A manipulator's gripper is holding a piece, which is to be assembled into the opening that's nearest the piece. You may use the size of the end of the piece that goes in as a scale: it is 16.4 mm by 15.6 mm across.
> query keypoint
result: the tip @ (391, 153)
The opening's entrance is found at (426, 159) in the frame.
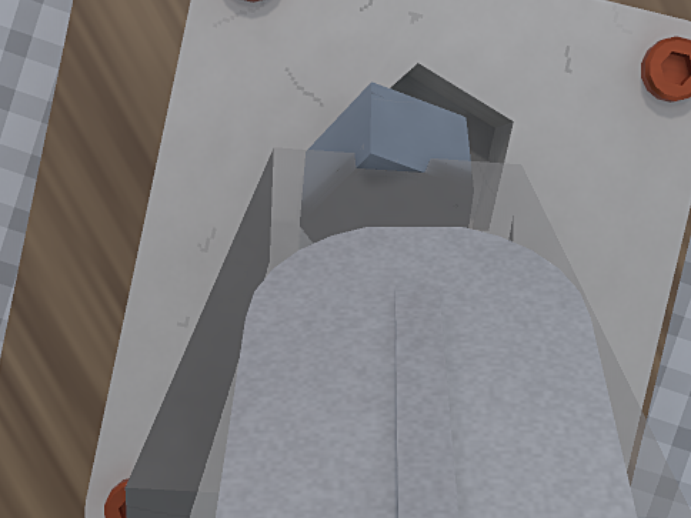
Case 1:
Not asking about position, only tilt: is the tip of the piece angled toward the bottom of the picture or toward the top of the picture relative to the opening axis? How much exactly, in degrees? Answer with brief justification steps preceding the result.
Tip at (391, 153)
10 mm back along its center line: (392, 206)
If it were straight, that would be at (401, 148)
The difference has a component of 57.4 px toward the bottom of the picture
At about 10.66 px/mm, that's 57.4 / 10.66 = 5.4 mm
Its back end leans asin(5.4 / 10) = 33° that way, so its tip points toward the top of the picture
Answer: 33 degrees up
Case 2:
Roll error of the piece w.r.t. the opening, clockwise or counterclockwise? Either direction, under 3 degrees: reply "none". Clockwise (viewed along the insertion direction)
counterclockwise
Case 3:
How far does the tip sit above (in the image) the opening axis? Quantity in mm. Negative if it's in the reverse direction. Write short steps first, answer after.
Tip at (391, 153), opening at (426, 159)
Gap along the axis ≈ 5.9 mm
Pushed straight in, it lands at (386, 155)
Its miss has a component of 3.7 px toward the top of the picture
Scale that way ≈ 9.53 px/mm
Offset = 3.7 / 9.53 = 0.4 mm
Answer: 0.4
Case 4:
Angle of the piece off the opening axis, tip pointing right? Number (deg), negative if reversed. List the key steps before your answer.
Tip at (391, 153)
10 mm back along its center line: (392, 206)
If it were straight, that would be at (401, 148)
The difference has a component of 7.3 px left
At about 10.55 px/mm, that's 7.3 / 10.55 = 0.7 mm
Its back end leans asin(0.7 / 10) = 4° that way, so its tip points right
Answer: 4
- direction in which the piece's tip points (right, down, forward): [0.00, -0.61, 0.79]
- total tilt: 33 degrees
